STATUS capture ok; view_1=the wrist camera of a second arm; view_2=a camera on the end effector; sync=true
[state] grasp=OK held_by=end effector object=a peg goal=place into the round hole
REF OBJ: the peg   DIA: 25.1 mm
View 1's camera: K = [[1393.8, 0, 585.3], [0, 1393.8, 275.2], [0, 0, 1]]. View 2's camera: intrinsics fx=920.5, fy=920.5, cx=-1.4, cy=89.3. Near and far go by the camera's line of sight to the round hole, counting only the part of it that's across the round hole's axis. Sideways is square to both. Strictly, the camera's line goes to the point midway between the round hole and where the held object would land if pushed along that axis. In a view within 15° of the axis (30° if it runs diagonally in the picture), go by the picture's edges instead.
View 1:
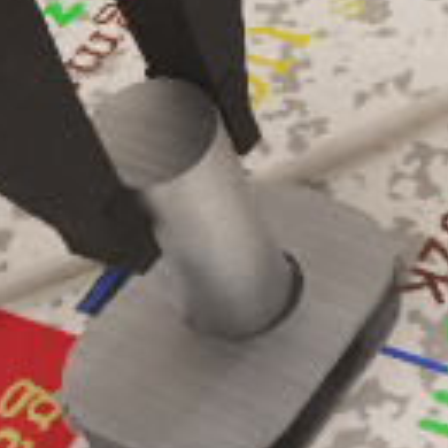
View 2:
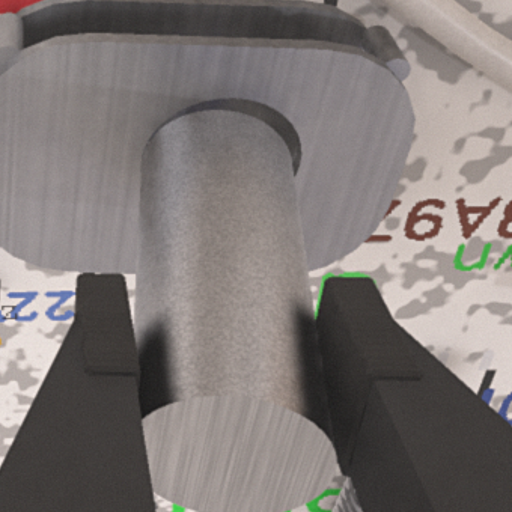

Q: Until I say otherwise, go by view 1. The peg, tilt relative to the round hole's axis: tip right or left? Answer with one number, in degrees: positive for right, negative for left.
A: 5
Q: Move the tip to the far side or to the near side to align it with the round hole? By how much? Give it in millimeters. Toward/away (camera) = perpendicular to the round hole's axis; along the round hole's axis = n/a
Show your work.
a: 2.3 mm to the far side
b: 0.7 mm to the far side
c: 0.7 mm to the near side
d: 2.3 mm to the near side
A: View 1: tip at [234, 288], round hole at [239, 290]
View 2: tip at [215, 168], round hole at [220, 162]
Let g be the gap along the axis, d the offset away from view 1's camera, and s the offset to the right in view 1
s ≈ -1.0 mm
In view 1 it looks 0.7 mm out along the axis: 0.65 g + 0.76 d = 0.7
In view 2 it looks 0.8 mm out along the axis: 0.66 g - 0.36 d + 0.66 s = 0.8
Solving: g = 1.9 mm, d = -0.7 mm
Final answer: b
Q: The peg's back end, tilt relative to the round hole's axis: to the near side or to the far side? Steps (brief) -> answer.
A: Tip at [234, 288]
50 mm back along its center line: [159, 149]
If it were straight, that would be at [177, 122]
The difference has a component of 19.2 px to the near side
At about 3.69 px/mm, that's 19.2 / 3.69 = 5.2 mm
Its back end leans asin(5.2 / 50) = 6° that way, so its tip points to the far side
Final answer: Near side
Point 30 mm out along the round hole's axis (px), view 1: [208, 197]
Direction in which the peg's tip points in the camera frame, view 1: [0.06, 0.52, 0.85]
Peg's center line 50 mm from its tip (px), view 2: [227, 421]
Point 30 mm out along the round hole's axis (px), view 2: [257, 293]
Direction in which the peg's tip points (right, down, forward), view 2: [0.16, -0.58, 0.80]
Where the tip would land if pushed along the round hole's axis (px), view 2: [213, 161]
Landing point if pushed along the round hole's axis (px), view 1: [236, 293]
